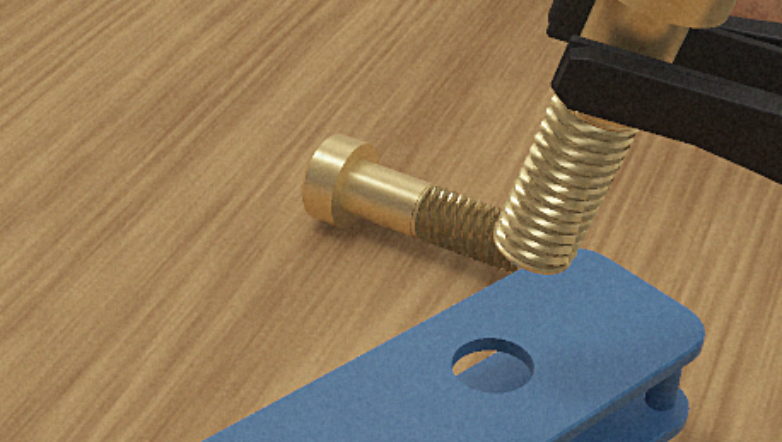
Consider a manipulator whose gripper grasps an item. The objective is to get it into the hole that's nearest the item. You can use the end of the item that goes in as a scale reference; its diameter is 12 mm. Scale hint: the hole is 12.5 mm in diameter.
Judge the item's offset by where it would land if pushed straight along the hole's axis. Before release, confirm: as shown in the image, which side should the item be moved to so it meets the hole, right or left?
Left

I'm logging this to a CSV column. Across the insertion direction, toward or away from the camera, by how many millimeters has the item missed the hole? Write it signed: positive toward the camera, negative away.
1.9

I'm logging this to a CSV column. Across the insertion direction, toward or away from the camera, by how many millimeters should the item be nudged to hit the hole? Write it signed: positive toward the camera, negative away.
-1.9

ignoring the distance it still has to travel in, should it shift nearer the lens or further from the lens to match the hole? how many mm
further from the lens, 1.9 mm

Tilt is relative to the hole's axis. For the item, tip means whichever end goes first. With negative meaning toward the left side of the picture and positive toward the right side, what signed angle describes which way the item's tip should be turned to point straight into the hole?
+16.2°

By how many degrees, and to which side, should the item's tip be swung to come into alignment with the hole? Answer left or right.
16.2 degrees, right

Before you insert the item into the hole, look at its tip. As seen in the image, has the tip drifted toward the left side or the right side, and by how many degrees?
The left side, 16.2 degrees
